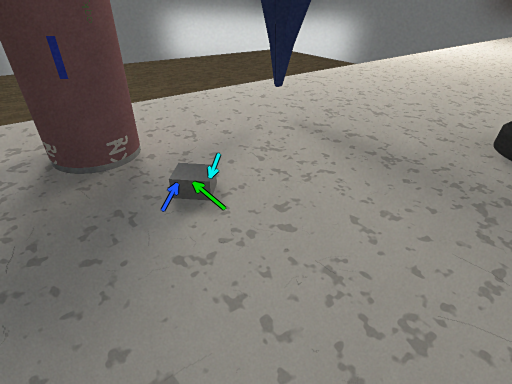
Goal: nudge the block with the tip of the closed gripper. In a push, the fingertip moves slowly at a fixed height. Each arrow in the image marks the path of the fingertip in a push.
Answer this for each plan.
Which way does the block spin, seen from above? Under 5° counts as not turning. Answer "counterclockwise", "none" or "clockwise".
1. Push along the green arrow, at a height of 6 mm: counterclockwise
